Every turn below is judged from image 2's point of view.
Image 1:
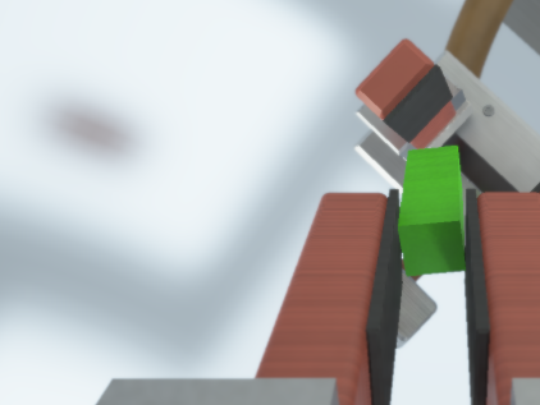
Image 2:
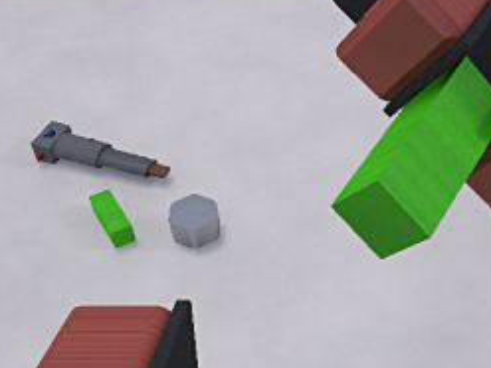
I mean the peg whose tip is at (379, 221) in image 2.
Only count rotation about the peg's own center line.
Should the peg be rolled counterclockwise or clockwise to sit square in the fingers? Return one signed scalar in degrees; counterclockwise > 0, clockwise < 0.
6
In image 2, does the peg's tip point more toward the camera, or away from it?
toward
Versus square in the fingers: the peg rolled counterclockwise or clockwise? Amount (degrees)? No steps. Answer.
clockwise, 6°
